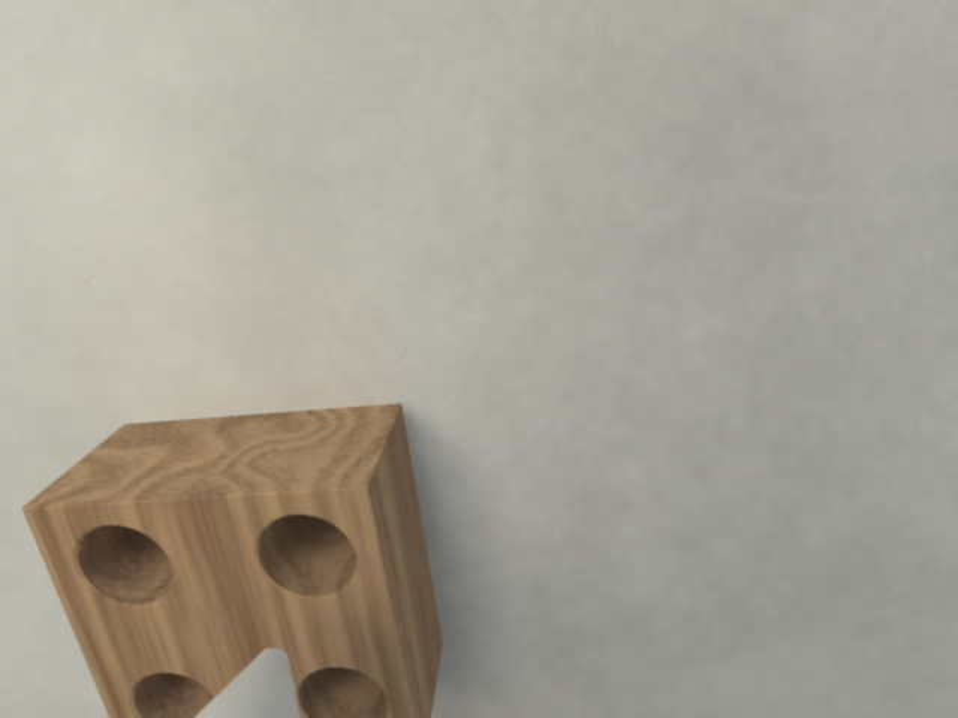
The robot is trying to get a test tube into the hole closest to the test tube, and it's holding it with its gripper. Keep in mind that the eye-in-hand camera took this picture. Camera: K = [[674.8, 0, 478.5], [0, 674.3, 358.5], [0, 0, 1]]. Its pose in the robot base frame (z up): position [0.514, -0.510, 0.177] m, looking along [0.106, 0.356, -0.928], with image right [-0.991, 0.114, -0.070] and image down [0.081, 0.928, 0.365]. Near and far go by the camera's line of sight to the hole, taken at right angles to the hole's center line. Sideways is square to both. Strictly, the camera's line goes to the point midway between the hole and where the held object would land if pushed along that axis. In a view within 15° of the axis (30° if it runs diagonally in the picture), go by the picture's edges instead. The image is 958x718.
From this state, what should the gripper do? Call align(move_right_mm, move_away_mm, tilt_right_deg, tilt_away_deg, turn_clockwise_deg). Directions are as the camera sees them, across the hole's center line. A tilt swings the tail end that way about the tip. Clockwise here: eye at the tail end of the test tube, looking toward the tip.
align(-3.1, -4.2, -5, -2, 0)

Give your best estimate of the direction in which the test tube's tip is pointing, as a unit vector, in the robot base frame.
[0.06, -0.07, -1.00]

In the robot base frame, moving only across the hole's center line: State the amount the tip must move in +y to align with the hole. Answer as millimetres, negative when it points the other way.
-5.2

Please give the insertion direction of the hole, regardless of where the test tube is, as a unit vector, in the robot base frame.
[0.00, 0.00, -1.00]

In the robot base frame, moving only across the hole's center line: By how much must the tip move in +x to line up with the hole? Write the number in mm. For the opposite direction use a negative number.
+0.4

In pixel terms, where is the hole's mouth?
(305, 558)

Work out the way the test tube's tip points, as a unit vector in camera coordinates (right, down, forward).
[0.00, -0.43, 0.90]

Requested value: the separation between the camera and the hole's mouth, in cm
17.6 cm

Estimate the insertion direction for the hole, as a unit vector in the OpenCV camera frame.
[0.07, -0.36, 0.93]

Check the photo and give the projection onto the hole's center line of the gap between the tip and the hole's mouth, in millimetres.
26.1 mm

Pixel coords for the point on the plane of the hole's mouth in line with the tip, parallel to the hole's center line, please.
(311, 575)

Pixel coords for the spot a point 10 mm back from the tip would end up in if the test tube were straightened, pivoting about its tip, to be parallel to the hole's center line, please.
(256, 697)

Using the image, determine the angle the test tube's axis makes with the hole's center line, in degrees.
6°
